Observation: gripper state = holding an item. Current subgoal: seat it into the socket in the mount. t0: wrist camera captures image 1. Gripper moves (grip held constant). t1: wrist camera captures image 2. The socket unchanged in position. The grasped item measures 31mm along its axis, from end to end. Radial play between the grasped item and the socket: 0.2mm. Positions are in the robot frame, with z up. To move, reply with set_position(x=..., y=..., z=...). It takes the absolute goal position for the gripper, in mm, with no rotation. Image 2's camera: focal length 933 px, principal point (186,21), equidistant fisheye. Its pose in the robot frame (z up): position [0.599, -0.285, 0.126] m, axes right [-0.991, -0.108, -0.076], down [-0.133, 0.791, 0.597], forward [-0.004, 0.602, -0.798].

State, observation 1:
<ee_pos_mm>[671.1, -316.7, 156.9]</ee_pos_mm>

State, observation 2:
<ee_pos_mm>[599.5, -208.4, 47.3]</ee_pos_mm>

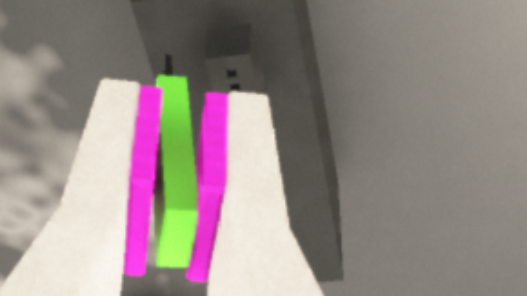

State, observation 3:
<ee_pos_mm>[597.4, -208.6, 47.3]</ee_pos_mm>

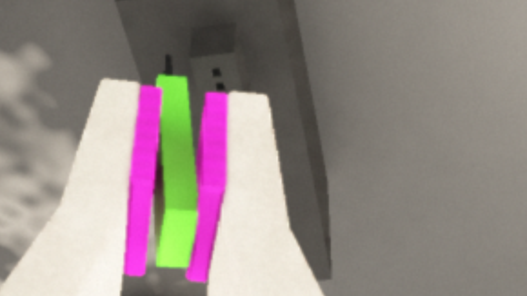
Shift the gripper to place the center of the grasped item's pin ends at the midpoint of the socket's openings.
set_position(x=590.0, y=-206.5, z=46.3)
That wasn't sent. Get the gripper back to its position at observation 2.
set_position(x=599.5, y=-208.4, z=47.3)
